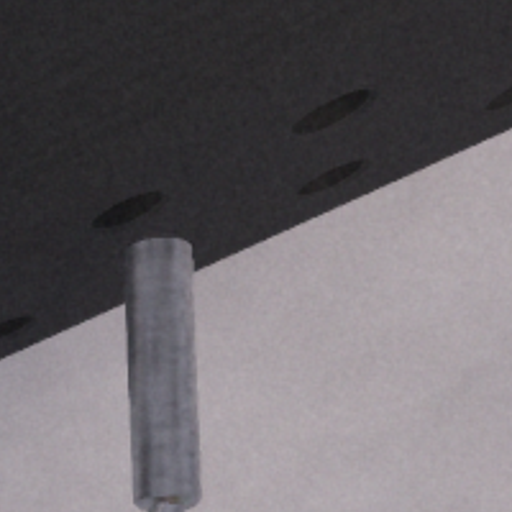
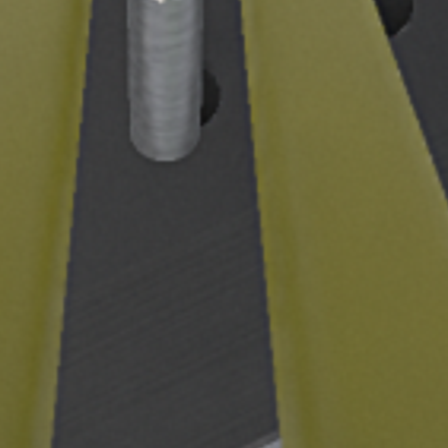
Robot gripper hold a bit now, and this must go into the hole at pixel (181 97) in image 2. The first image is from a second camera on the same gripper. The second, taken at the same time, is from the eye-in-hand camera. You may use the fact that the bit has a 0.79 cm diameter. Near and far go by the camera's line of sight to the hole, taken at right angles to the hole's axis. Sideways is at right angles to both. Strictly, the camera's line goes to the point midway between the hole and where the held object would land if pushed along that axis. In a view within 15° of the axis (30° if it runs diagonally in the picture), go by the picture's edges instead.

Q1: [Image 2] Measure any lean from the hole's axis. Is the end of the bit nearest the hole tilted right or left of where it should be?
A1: left

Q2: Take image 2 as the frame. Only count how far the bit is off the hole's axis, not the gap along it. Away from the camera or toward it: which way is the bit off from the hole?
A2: toward

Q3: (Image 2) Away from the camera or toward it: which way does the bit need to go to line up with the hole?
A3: away

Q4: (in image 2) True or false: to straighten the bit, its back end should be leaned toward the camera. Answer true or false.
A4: false

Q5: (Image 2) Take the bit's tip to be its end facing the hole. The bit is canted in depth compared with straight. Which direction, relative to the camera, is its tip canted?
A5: Away from the camera
